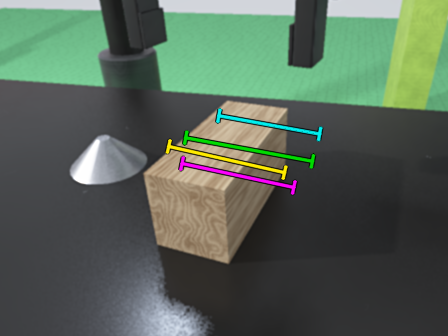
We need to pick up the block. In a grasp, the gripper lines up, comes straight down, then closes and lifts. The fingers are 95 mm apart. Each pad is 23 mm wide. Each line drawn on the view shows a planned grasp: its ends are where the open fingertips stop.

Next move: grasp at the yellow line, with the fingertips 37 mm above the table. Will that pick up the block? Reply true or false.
true
